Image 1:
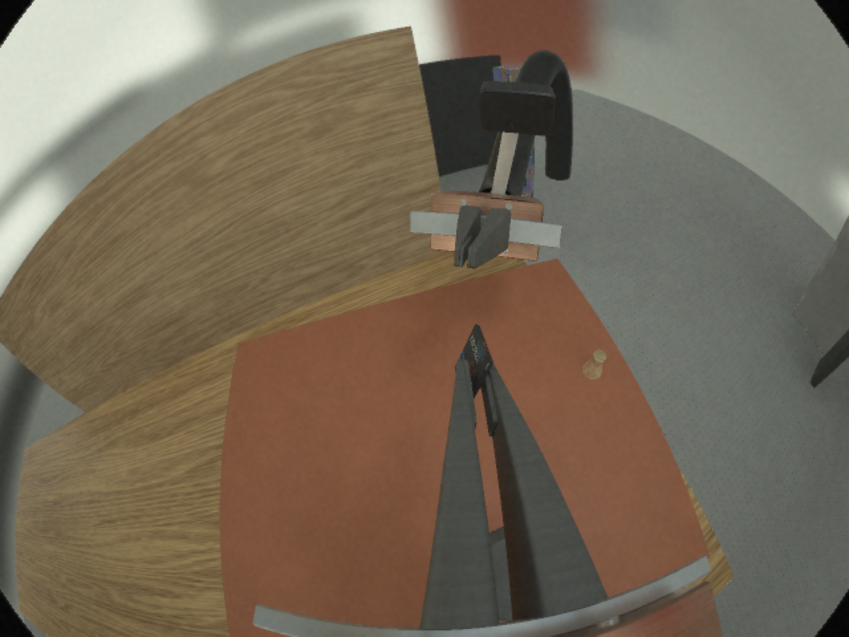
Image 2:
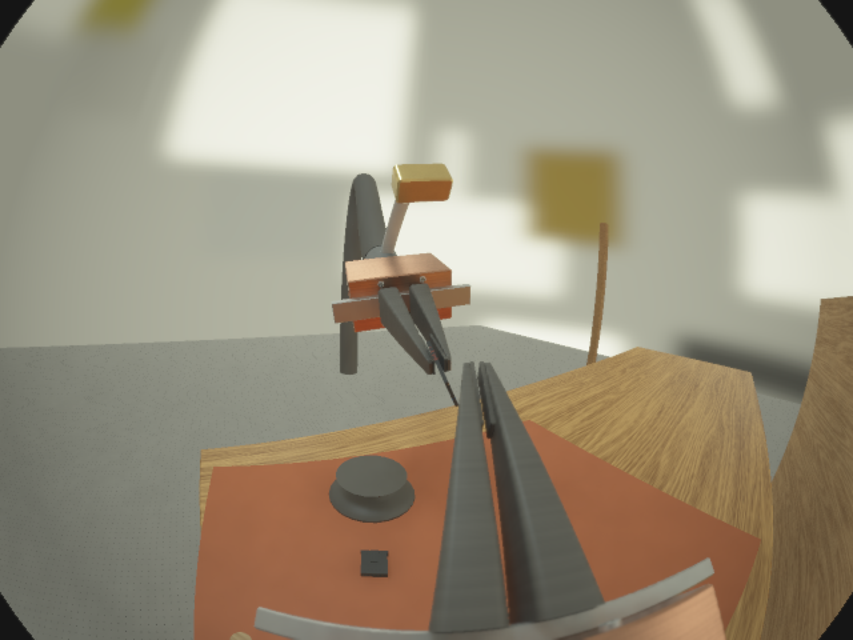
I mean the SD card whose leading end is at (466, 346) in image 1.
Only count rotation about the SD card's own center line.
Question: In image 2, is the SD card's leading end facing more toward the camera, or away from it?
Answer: Toward
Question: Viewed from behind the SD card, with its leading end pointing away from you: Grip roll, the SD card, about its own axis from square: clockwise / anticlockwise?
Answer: Clockwise
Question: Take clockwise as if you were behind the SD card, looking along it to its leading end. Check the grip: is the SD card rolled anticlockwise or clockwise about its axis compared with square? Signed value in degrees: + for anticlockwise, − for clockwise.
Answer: -20
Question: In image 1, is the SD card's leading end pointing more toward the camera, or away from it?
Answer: Away
